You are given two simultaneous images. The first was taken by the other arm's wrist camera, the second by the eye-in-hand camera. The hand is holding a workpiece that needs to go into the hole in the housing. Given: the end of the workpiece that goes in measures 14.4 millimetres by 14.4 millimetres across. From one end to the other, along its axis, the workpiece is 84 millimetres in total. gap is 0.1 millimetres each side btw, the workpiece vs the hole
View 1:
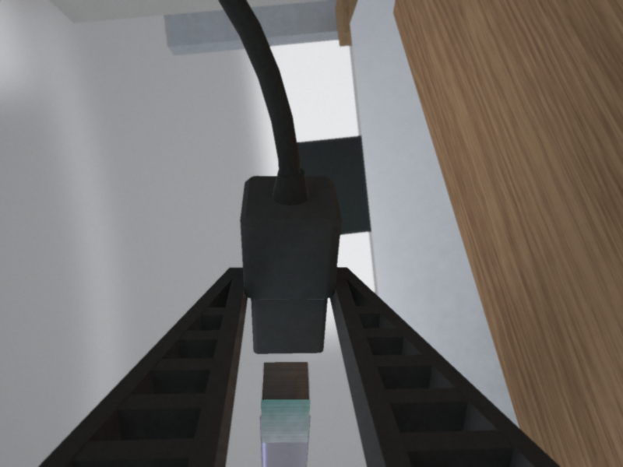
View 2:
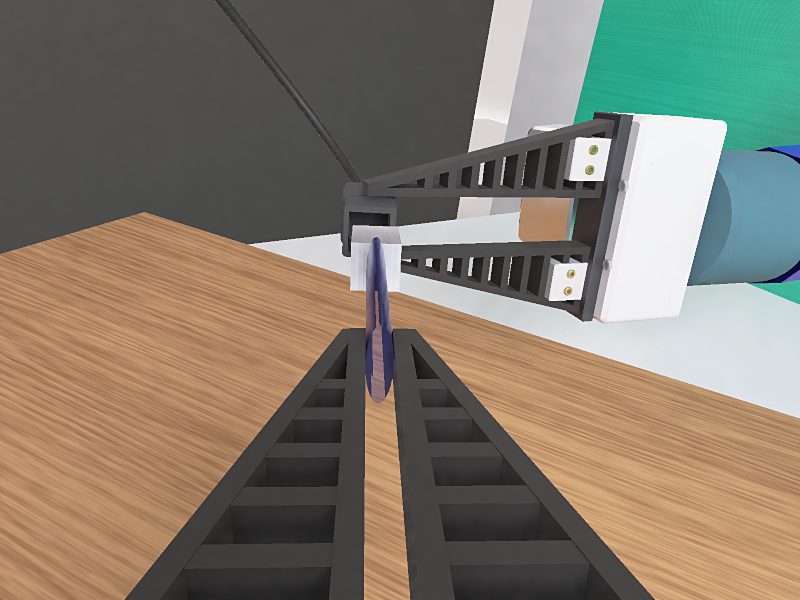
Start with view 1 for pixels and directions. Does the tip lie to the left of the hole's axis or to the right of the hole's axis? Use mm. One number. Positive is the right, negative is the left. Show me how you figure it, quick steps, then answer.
Tip at (285, 380), hole at (288, 328)
Gap along the axis ≈ 20.6 mm
Pushed straight in, it lands at (286, 333)
Its miss has a component of 1.6 px to the left
Scale that way ≈ 3.58 px/mm
Offset = 1.6 / 3.58 = 0.4 mm
Answer: -0.4

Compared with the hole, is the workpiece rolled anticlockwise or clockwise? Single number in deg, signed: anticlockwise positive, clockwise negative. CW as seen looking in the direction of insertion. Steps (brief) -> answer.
Across its tip, its midline runs from (263, 380) to (308, 380)
Matched to the hole, that would run from (263, 380) to (308, 379)
So it's rolled about 1° anticlockwise
Answer: 1

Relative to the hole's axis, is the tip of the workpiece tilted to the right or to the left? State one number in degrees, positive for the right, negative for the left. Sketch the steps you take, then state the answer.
Tip at (285, 380)
30 mm back along its center line: (284, 435)
If it were straight, that would be at (284, 435)
The difference has a component of 0.0 px to the left
At about 2.92 px/mm, that's 0.0 / 2.92 = 0.0 mm
Its tail end leans asin(0.0 / 30) = 0° that way
Answer: 0

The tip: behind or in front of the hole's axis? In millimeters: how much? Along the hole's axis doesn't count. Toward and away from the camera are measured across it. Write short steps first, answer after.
View 1: tip at (285, 380), hole at (288, 328)
View 2: tip at (374, 247), hole at (368, 232)
Let g be the gap along the axis, d the offset away from view 1's camera, and s the offset to the right in view 1
s ≈ -0.4 mm
In view 1 it looks 15.5 mm out along the axis: 0.69 g - 0.73 d = 15.5
In view 2 it looks 1.8 mm across the axis (right is positive): -1.0 d - 0.03 s = 1.8
Solving: g = 20.6 mm, d = -1.8 mm
Answer: In front, 1.8 mm
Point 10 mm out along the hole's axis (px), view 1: (287, 352)
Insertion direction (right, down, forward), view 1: [0.04, -0.81, -0.58]
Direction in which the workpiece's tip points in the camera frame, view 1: [0.04, -0.81, -0.58]
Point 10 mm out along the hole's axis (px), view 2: (368, 240)
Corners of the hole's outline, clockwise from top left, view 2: (349, 211), (390, 213), (388, 253), (347, 251)
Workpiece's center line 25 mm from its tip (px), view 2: (375, 270)
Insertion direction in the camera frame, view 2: [-0.04, -0.37, 0.93]
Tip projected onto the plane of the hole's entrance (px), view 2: (374, 231)
